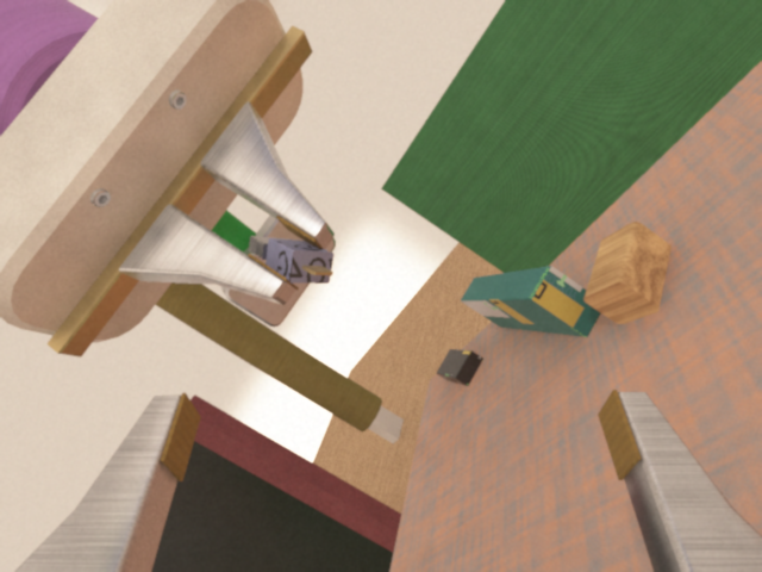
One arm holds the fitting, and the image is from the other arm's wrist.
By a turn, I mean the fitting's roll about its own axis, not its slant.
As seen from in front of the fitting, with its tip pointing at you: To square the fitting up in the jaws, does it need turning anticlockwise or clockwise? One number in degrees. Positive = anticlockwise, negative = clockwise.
-31
